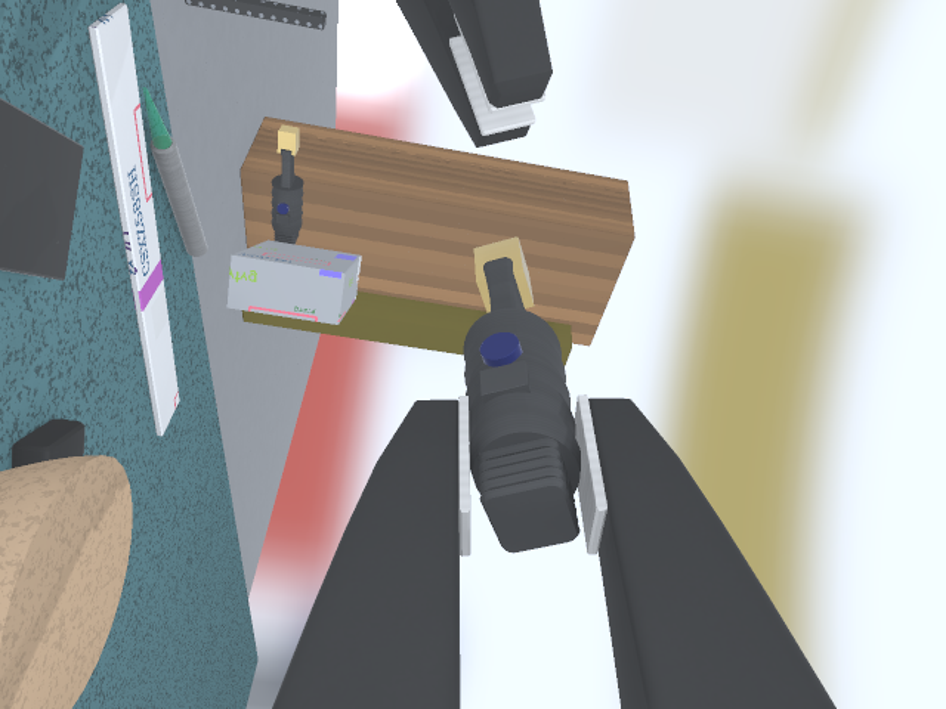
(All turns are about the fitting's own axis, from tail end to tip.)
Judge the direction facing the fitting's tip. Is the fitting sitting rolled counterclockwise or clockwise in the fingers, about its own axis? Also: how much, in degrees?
clockwise, 17°
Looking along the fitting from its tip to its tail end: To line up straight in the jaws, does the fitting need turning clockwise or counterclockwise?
counterclockwise
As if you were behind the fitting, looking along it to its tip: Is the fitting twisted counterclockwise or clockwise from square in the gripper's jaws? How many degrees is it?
counterclockwise, 17°
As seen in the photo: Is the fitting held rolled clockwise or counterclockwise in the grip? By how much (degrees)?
counterclockwise, 17°
